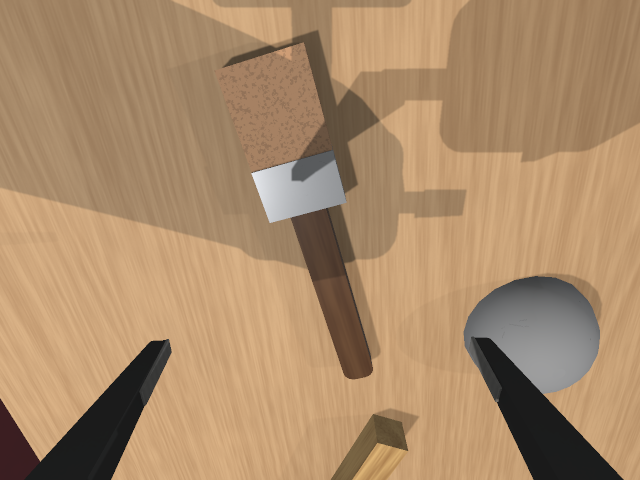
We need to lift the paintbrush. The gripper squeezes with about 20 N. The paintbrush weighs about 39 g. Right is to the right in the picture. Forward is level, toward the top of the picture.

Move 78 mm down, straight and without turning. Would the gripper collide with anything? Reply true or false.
false
